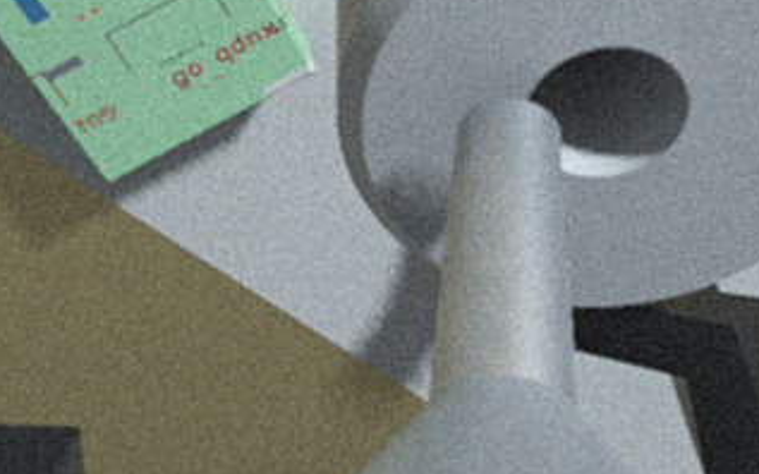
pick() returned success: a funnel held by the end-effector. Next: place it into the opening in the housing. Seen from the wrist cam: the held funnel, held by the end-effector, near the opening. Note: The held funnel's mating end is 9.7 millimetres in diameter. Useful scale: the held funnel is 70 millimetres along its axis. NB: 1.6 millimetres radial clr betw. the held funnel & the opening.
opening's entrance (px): (606, 113)
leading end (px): (508, 133)
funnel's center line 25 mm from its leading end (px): (501, 426)
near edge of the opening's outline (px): (597, 48)
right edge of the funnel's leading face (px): (559, 129)
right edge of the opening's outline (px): (689, 98)
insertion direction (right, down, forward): [-0.08, -0.66, 0.75]
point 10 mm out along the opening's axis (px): (626, 201)
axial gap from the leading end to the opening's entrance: 2.5 mm
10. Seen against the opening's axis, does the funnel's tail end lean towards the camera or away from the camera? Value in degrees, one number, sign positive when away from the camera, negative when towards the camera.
+8
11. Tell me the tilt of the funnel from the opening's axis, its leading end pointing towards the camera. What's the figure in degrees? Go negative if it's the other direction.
+8
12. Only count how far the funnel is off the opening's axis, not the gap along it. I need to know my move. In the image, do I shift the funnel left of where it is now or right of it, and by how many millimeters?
Right of it, 7.6 mm
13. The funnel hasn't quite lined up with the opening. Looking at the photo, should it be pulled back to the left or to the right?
It should be pulled back to the right.
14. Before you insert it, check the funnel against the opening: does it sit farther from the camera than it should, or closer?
Closer
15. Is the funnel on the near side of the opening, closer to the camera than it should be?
Yes
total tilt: 11°
